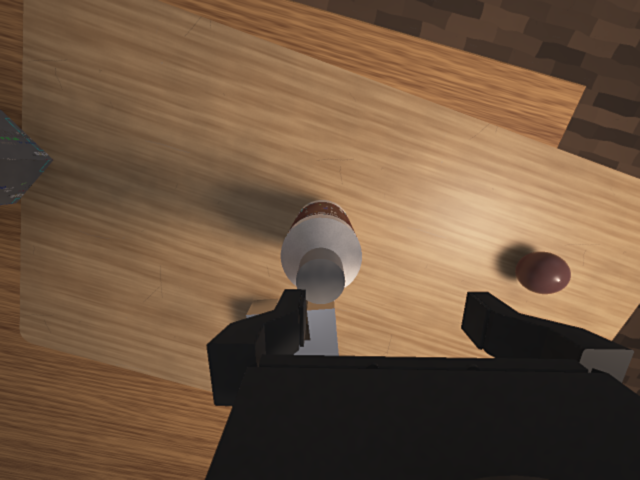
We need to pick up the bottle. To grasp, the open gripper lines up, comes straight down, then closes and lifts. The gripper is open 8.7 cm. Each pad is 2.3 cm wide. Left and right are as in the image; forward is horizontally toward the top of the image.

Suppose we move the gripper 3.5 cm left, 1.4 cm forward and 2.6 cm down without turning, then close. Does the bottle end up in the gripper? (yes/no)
yes

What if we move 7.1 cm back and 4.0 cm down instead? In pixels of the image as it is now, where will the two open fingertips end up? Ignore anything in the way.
(310, 362) and (423, 364)

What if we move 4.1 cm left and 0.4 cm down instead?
(234, 303) and (386, 305)
